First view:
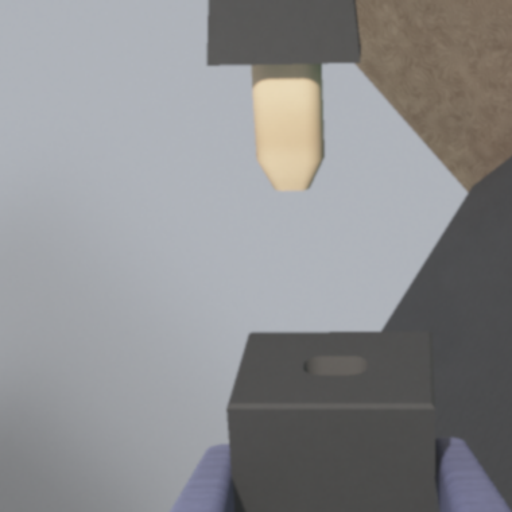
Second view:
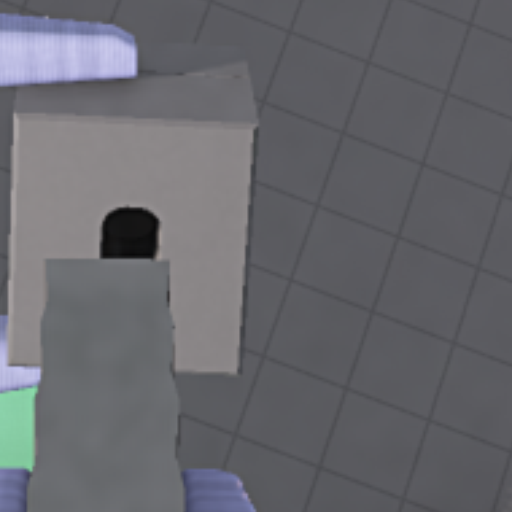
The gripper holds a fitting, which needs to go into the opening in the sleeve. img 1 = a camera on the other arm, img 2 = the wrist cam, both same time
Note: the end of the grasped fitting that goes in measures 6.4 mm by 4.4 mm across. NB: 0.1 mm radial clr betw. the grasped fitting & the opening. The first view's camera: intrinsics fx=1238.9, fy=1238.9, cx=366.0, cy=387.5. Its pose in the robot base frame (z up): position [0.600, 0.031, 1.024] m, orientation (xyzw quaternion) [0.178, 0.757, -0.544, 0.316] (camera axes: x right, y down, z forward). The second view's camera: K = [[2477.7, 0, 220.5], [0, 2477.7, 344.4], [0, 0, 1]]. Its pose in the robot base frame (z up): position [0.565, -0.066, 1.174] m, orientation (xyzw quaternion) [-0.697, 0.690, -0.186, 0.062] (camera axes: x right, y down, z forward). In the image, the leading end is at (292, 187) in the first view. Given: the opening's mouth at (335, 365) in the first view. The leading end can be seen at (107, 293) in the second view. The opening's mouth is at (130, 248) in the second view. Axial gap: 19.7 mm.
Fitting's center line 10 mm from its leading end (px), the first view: (287, 82)
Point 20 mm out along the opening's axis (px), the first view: (329, 178)
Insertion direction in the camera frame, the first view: [0.02, 0.90, 0.44]
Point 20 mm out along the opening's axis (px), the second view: (132, 343)
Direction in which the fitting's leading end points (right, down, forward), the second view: [-0.04, -0.36, 0.93]
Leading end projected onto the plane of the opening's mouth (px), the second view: (107, 204)
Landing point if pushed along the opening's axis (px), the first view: (300, 373)
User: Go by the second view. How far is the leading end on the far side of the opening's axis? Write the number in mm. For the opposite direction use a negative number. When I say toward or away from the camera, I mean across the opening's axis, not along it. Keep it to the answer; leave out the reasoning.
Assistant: -3.6
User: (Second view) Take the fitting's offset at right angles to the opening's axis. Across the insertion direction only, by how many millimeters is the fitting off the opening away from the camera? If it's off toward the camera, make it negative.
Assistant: -3.6 mm
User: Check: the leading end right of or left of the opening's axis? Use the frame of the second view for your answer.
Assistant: Left
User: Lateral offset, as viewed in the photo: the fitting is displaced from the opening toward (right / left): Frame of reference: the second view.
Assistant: Left
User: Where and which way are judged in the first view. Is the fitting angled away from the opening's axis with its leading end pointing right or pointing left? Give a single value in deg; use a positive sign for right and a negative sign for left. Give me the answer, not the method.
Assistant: 0
